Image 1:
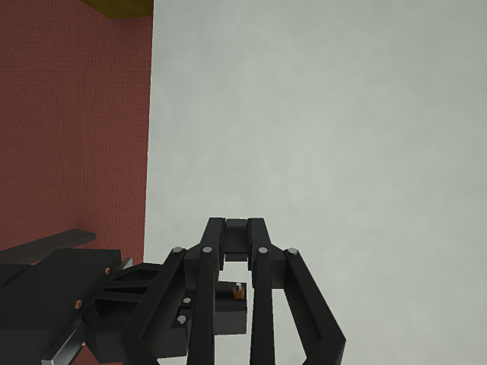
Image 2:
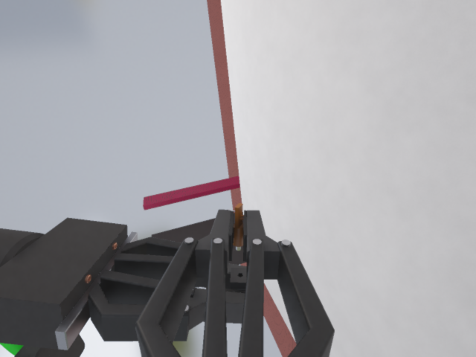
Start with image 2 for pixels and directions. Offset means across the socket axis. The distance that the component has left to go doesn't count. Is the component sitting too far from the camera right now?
Yes

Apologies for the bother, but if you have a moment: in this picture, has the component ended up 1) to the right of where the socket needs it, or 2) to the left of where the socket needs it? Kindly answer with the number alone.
2

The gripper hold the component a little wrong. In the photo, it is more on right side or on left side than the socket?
Left side

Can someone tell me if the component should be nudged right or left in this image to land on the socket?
It should be nudged right.
